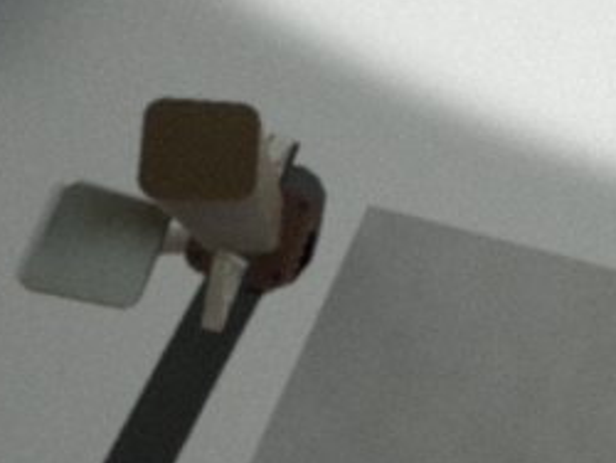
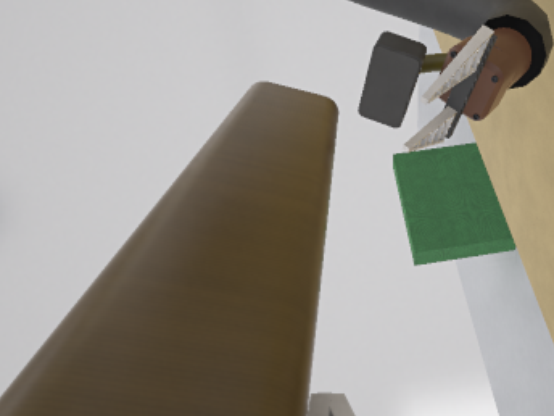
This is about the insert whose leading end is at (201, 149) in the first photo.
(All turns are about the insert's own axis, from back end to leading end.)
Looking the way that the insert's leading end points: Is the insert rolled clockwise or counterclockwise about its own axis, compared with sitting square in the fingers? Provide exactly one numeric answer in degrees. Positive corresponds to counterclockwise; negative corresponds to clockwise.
-16
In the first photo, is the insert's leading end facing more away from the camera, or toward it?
Toward
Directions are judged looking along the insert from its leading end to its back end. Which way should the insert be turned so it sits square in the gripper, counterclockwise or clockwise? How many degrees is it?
Clockwise, 16°
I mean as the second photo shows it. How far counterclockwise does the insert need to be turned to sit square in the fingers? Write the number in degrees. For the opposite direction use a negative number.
16
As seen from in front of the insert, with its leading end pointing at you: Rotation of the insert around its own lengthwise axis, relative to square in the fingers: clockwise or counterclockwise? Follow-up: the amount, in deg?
Counterclockwise, 16°
